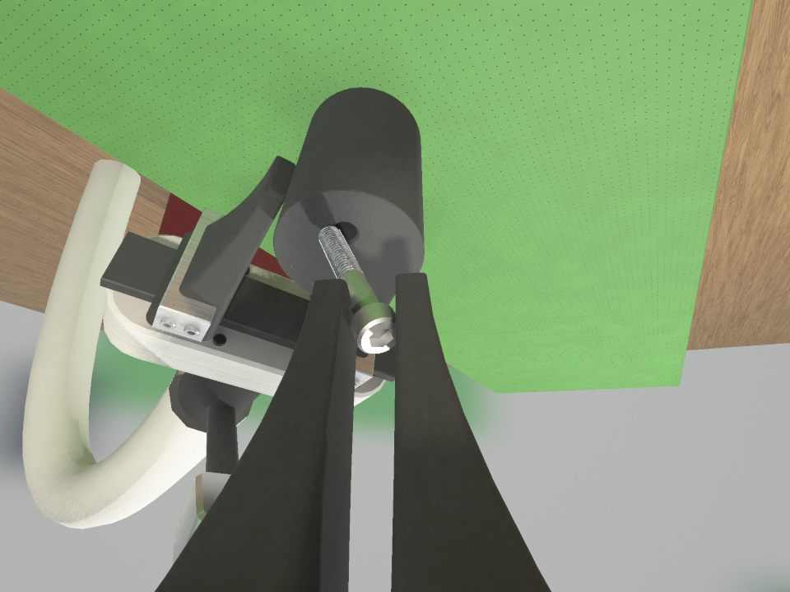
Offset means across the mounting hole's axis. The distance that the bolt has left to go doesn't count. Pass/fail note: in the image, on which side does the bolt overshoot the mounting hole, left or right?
Left

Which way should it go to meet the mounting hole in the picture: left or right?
Right

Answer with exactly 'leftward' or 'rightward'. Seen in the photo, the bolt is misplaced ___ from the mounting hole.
leftward

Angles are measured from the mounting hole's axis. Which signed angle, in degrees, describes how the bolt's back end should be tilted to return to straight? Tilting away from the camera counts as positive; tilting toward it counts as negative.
+12°

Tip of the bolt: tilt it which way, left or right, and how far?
20° to the right
